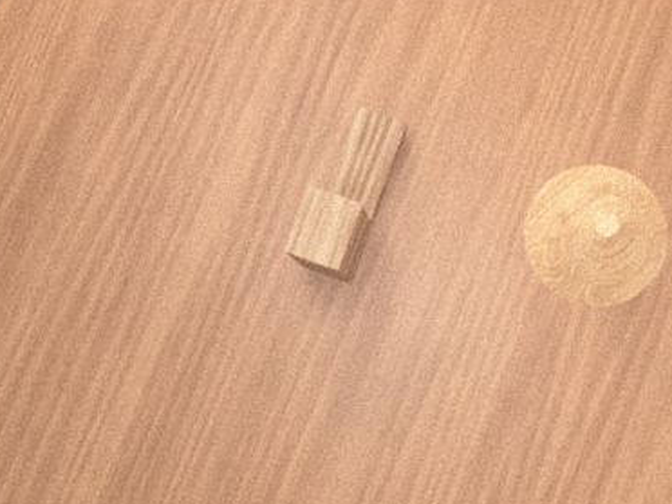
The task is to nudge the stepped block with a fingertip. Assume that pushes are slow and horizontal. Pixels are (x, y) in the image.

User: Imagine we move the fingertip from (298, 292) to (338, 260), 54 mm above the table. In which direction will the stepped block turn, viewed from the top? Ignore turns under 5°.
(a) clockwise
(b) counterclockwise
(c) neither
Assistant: b
